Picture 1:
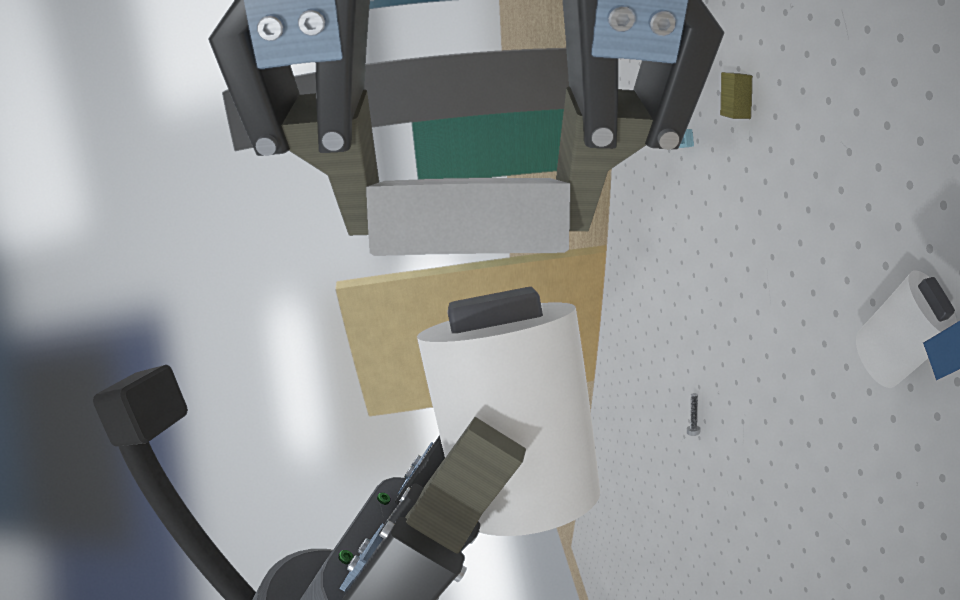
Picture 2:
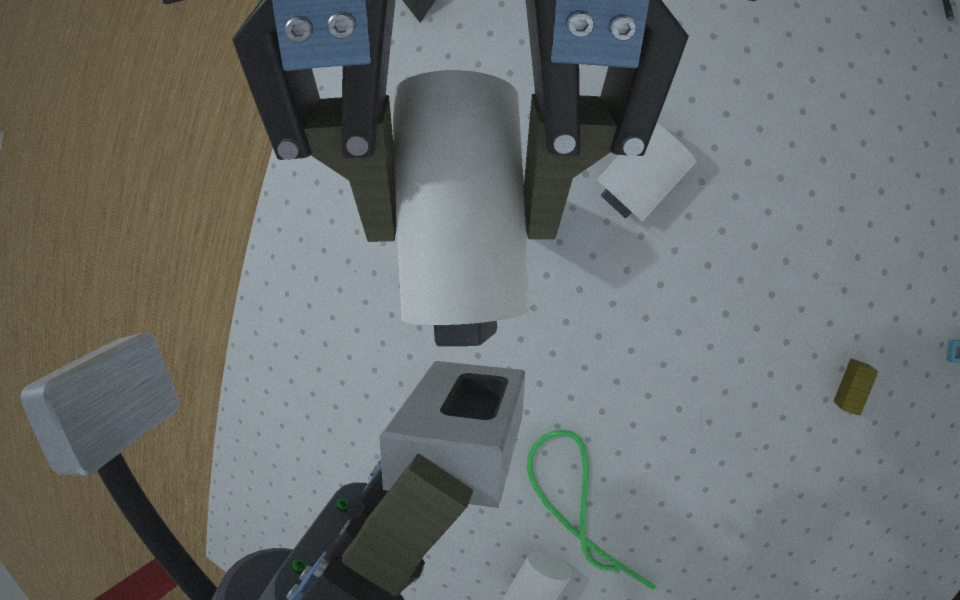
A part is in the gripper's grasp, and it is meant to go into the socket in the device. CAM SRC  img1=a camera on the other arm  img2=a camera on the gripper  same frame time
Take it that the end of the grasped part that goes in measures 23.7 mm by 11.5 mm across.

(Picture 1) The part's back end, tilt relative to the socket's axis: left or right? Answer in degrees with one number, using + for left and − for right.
-10

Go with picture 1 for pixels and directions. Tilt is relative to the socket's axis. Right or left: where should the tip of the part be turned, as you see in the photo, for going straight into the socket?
right

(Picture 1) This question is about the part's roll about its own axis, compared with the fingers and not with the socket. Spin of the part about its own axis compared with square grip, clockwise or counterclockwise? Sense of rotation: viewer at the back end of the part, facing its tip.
Clockwise

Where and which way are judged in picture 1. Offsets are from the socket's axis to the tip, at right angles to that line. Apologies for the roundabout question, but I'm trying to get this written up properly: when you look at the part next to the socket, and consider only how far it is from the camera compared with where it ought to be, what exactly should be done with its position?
Move it farther from the camera

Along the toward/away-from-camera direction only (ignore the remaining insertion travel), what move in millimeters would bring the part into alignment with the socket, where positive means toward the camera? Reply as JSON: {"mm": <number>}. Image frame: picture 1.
{"mm": -3}

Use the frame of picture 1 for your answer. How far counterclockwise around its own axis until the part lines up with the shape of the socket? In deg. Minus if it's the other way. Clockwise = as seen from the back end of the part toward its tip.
2

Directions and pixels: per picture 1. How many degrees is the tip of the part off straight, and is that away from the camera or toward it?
6°, away from the camera

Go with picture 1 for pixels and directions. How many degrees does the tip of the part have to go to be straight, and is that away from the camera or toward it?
6°, toward the camera
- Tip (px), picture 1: (491, 297)
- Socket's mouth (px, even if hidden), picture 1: (478, 241)
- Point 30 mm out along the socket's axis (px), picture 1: (479, 350)
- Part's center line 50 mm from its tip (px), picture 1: (523, 466)
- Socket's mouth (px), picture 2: (476, 394)
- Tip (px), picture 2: (468, 338)
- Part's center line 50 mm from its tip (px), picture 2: (458, 144)
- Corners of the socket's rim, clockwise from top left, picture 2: (463, 373), (505, 378), (491, 418), (442, 412)
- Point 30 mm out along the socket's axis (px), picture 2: (479, 281)
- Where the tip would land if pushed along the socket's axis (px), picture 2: (467, 388)
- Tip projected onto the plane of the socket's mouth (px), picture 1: (491, 243)

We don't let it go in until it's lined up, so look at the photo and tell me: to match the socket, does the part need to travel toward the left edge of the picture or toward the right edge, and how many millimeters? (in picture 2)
Toward the right edge, 2 mm

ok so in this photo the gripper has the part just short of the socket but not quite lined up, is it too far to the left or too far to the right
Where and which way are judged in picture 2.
too far to the left

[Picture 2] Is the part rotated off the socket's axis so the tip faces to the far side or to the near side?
Near side

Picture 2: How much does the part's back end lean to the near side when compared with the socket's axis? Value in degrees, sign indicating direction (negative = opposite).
-11
